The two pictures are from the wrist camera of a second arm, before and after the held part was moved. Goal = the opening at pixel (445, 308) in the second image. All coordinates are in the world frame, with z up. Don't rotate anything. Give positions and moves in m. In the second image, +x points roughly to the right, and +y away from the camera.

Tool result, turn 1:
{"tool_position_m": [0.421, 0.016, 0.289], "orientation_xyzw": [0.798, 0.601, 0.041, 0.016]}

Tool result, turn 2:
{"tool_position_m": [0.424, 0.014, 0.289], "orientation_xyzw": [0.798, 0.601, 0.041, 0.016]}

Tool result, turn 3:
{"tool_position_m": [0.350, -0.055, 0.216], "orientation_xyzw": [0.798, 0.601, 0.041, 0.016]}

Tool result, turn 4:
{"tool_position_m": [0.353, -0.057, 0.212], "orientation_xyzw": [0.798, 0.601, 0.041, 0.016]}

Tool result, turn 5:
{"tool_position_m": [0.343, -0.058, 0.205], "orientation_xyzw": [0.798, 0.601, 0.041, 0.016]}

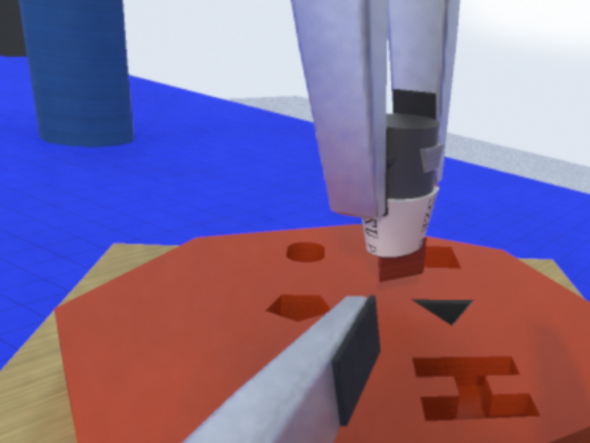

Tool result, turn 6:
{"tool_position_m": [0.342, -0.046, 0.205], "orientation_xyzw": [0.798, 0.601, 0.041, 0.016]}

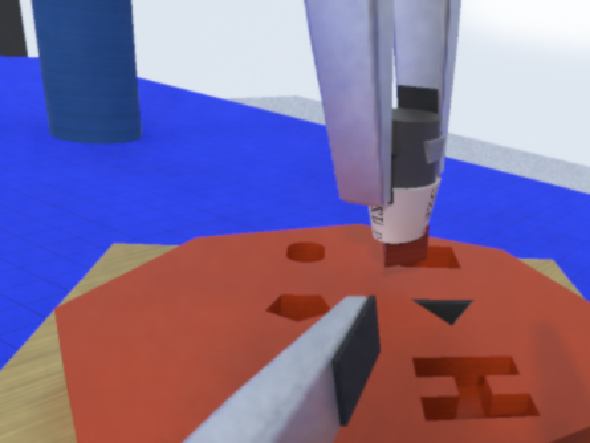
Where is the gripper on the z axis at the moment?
0.205

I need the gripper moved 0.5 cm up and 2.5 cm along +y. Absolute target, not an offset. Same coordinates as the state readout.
[0.342, -0.021, 0.210]

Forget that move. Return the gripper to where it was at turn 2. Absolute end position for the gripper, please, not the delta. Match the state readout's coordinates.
[0.424, 0.014, 0.289]

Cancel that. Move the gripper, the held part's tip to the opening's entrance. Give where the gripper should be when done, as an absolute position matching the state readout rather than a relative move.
[0.362, -0.057, 0.194]
